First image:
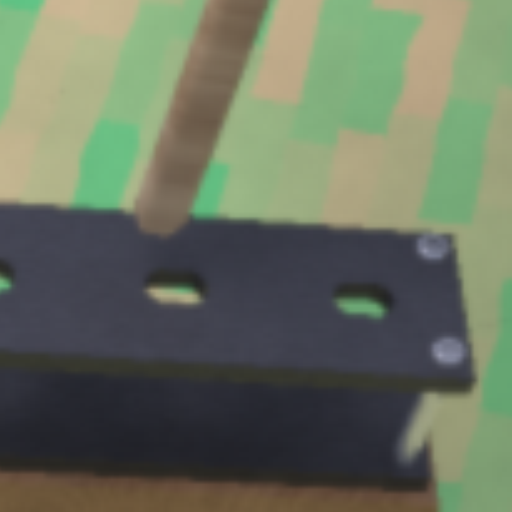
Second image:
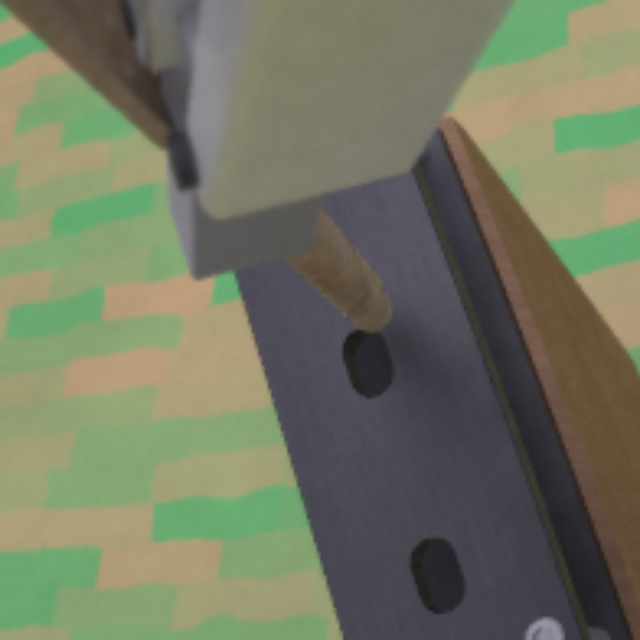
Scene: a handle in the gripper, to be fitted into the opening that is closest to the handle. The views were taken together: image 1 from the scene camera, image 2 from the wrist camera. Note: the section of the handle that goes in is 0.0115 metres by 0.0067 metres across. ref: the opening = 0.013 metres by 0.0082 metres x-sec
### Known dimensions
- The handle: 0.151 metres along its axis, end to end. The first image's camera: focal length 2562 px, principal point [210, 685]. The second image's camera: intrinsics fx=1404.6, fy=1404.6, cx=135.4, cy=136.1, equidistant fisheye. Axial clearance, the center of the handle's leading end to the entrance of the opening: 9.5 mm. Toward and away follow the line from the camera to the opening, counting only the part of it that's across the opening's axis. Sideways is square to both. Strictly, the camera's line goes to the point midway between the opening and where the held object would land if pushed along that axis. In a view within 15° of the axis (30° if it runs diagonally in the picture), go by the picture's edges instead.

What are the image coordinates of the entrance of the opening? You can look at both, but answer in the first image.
[176, 285]
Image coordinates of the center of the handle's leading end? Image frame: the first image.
[155, 227]
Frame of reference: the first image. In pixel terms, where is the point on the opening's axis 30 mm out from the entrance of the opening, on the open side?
[204, 186]
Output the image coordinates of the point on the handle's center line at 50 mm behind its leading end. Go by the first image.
[230, 23]
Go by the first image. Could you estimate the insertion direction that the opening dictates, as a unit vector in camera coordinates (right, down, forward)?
[-0.19, 0.51, 0.84]
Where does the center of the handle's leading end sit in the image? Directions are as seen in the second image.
[370, 304]
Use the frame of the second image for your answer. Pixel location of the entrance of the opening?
[367, 362]
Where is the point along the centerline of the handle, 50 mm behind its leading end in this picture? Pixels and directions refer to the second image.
[299, 229]
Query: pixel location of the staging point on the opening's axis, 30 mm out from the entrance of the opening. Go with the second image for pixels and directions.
[293, 321]
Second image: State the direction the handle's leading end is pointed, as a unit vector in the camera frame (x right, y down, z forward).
[0.34, 0.31, 0.89]
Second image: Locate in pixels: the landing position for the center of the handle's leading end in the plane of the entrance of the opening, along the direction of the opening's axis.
[391, 317]
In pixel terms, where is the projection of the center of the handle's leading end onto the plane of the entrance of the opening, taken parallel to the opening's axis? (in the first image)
[147, 258]
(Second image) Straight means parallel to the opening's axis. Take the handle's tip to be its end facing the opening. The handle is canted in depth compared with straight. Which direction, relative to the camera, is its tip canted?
Away from the camera
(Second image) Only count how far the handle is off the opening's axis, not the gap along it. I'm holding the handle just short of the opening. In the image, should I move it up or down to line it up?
down
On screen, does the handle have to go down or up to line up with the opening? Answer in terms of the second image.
Down
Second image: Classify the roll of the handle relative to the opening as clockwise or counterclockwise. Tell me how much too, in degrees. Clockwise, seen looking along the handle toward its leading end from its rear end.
counterclockwise, 2 degrees
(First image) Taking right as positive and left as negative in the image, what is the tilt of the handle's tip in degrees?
-4°
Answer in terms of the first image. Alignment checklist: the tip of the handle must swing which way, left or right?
right
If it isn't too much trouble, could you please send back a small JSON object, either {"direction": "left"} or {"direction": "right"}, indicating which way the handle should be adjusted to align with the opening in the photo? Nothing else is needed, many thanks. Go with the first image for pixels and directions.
{"direction": "right"}
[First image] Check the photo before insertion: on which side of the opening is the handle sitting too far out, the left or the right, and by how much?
The left, 7.2 mm
